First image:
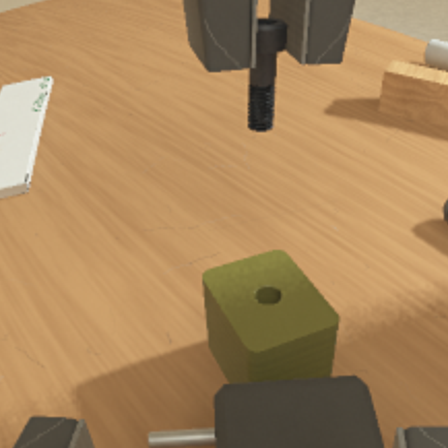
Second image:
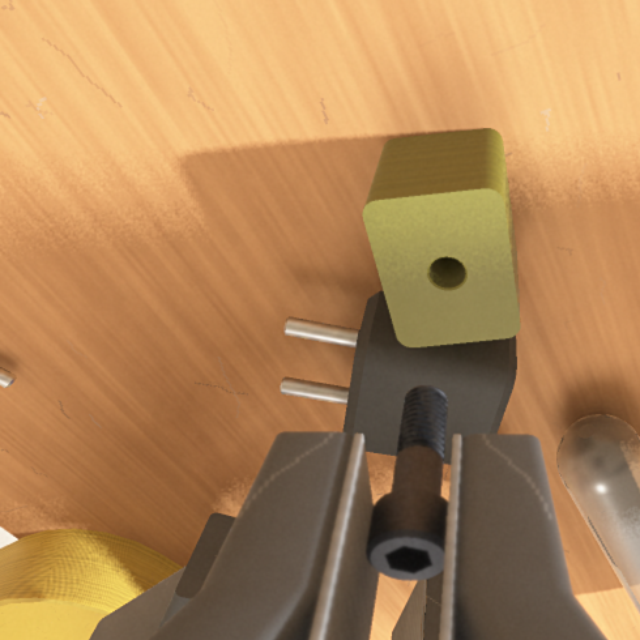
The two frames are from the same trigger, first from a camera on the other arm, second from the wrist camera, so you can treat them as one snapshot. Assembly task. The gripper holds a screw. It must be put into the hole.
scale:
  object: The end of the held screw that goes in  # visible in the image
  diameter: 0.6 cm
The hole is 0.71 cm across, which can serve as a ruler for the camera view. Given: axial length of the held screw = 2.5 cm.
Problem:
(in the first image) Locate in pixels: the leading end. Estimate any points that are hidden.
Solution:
(260, 127)
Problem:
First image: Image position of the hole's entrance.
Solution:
(268, 294)
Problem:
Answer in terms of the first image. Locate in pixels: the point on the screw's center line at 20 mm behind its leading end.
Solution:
(263, 42)
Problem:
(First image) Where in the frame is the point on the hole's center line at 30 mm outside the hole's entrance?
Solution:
(270, 195)
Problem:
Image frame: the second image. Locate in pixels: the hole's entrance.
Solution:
(447, 273)
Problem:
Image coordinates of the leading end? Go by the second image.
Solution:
(426, 399)
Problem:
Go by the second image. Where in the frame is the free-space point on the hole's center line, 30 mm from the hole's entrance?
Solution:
(436, 378)
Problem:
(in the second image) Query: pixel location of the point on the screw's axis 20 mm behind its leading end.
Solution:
(412, 523)
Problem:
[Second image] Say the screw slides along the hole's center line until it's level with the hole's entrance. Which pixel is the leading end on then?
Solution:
(445, 236)
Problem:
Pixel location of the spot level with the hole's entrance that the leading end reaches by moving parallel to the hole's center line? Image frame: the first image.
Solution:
(258, 275)
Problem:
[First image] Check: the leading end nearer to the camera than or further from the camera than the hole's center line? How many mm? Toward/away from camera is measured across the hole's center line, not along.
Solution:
further, 7.7 mm
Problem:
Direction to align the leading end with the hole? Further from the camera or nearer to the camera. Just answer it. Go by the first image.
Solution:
nearer
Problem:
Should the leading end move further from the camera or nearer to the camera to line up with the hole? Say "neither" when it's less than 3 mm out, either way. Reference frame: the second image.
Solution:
further
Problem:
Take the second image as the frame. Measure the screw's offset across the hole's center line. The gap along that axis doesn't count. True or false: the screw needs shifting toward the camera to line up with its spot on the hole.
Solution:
False
